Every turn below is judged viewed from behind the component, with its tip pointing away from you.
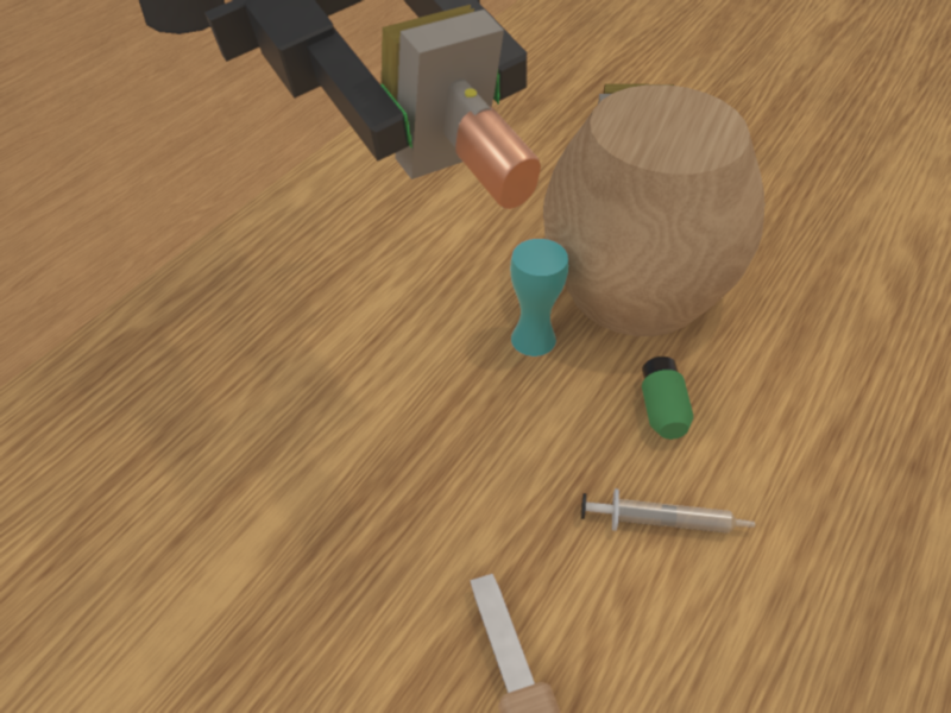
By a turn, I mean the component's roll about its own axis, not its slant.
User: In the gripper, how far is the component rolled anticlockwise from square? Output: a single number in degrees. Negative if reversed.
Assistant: 11.4

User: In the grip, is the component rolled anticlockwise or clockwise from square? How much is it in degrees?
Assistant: Anticlockwise, 11.4°
